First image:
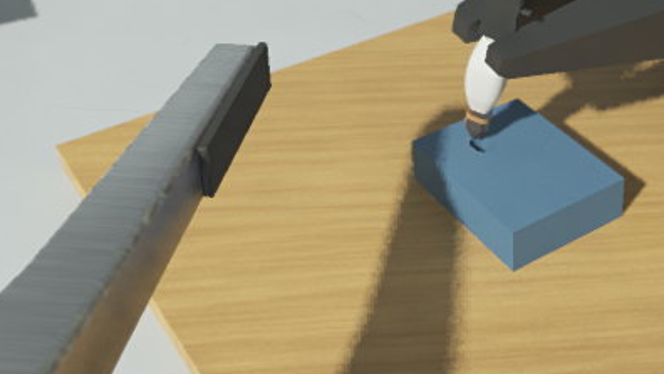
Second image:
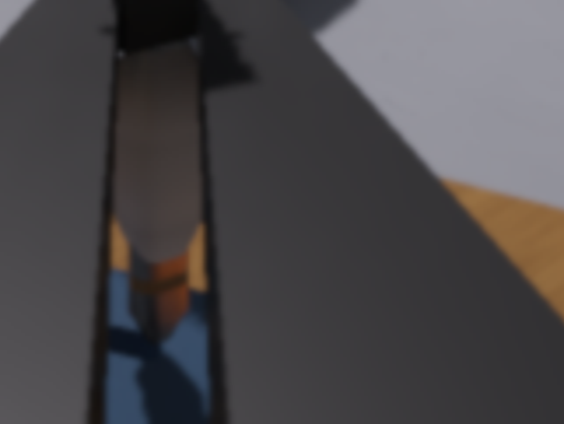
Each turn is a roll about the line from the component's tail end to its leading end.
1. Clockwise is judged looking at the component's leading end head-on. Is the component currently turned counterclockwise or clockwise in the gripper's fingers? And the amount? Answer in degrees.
Clockwise, 31°
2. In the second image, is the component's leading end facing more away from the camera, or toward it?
Away
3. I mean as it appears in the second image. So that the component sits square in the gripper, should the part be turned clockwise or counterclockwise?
Clockwise
